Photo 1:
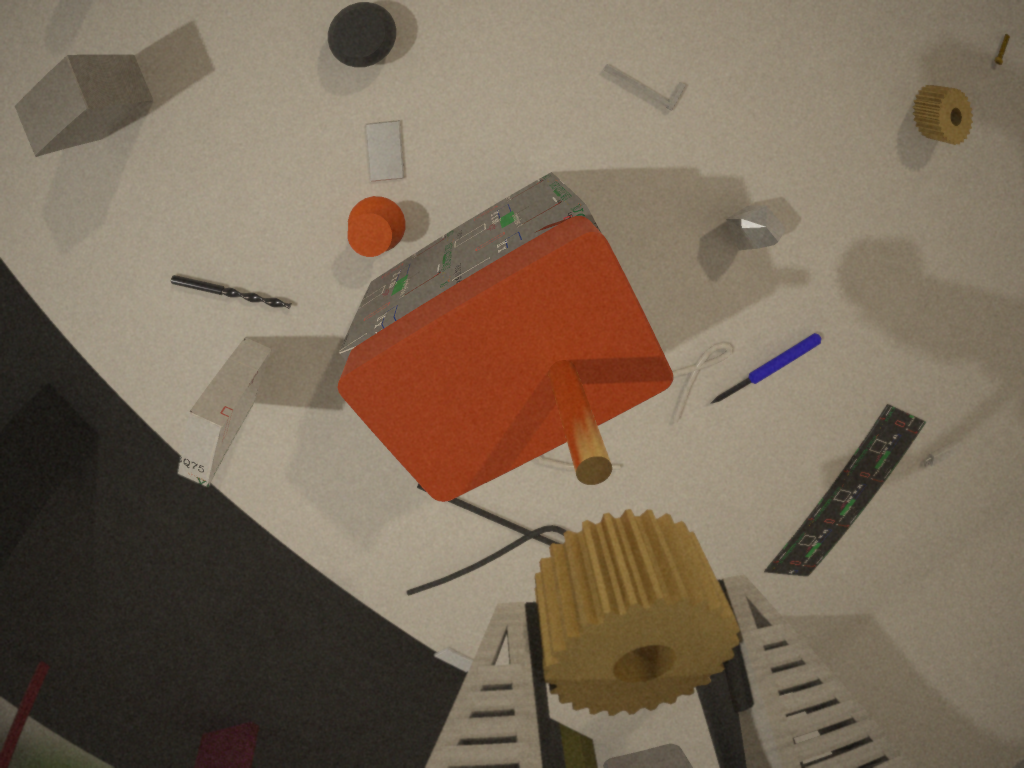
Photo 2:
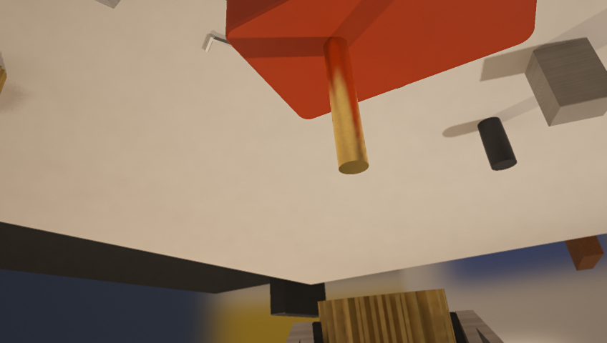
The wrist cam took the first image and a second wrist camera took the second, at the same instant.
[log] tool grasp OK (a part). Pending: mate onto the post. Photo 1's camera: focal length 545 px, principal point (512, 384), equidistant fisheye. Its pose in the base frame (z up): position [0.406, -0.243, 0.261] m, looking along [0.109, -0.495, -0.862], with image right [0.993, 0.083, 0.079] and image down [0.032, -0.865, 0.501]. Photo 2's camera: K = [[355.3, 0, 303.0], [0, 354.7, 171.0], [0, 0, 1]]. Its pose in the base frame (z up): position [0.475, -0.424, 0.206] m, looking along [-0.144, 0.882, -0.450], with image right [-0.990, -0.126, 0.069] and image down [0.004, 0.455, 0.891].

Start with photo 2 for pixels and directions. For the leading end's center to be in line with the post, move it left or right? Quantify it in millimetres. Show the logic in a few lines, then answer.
Leading end at (379, 295), post at (353, 167)
Gap along the axis ≈ 38.0 mm
Pushed straight on, it lands at (359, 172)
Its miss has a component of 5.3 px right
Scale that way ≈ 3.18 px/mm
Offset = 5.3 / 3.18 = 1.7 mm
So: left, 1.7 mm
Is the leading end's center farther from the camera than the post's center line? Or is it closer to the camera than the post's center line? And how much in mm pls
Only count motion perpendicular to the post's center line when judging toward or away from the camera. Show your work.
Photo 2: leading end at (379, 295), post at (353, 167)
Photo 1: leading end at (619, 576), post at (594, 471)
Let g be the gap along the axis, d the offset away from photo 2's camera, and s the offset to the right in photo 2
s ≈ 1.7 mm
In photo 2 it looks 35.9 mm out along the axis: 0.9 g + 0.44 d = 35.9
In photo 1 it looks 21.8 mm out along the axis: 0.66 g - 0.75 d - 0.06 s = 21.8
Solving: g = 37.9 mm, d = 4.1 mm
So: farther, 4.1 mm
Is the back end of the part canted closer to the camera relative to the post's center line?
no
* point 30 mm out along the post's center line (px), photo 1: (621, 558)
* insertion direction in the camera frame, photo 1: [-0.08, -0.50, 0.86]
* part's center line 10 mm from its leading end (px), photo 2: (385, 335)
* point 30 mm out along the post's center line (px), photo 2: (368, 264)
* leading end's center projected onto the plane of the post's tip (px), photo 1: (585, 460)
